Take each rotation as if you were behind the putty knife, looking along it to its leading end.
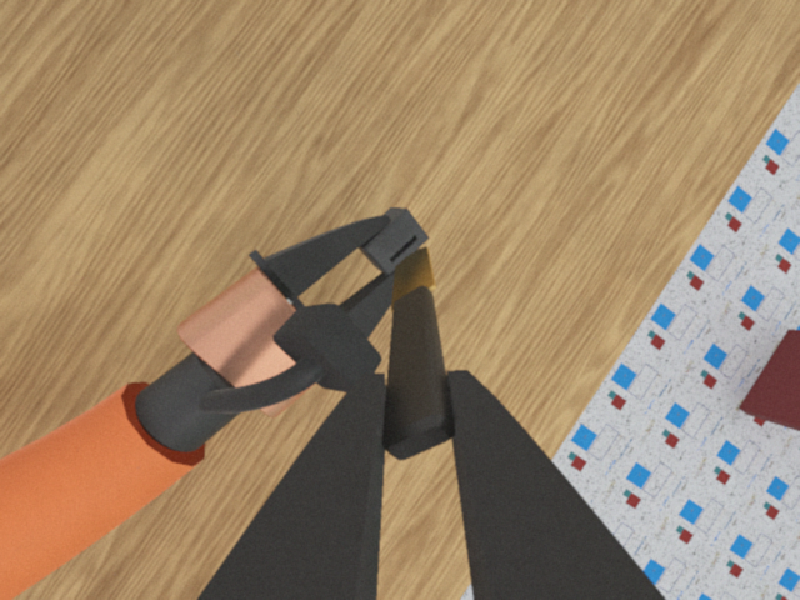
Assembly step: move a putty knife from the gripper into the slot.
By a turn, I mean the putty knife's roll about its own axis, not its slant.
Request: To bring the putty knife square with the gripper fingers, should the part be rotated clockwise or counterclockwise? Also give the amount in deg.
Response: Clockwise, 31°
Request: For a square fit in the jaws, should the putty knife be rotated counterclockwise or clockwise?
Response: Clockwise
